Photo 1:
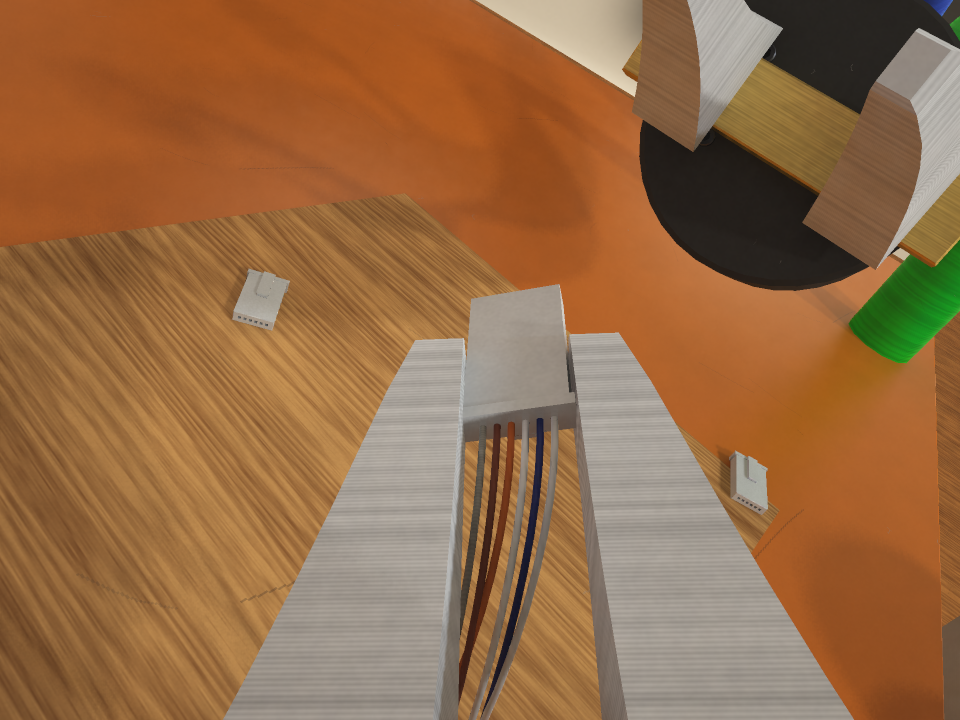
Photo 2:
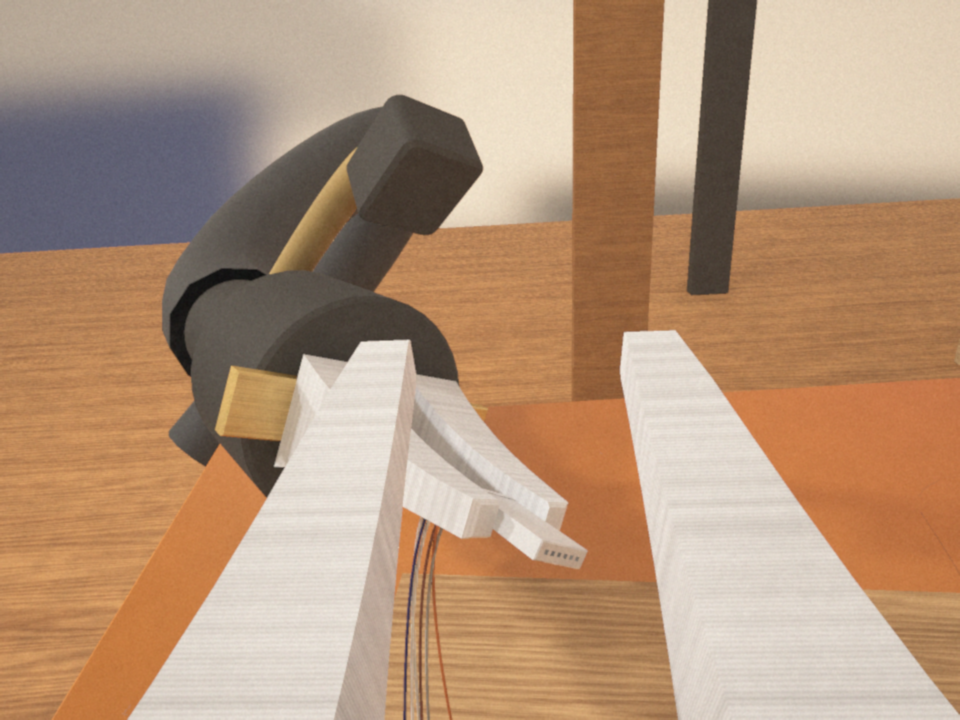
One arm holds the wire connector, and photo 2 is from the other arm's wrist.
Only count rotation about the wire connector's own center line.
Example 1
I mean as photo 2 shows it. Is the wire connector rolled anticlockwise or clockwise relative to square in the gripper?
clockwise
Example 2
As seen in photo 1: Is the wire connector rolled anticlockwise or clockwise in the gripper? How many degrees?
anticlockwise, 10°
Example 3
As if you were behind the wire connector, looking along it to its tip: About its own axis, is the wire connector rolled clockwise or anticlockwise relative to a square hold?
anticlockwise
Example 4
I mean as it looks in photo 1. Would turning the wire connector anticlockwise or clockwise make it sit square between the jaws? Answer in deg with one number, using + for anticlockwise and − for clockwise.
-10
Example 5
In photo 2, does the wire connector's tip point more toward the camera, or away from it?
toward
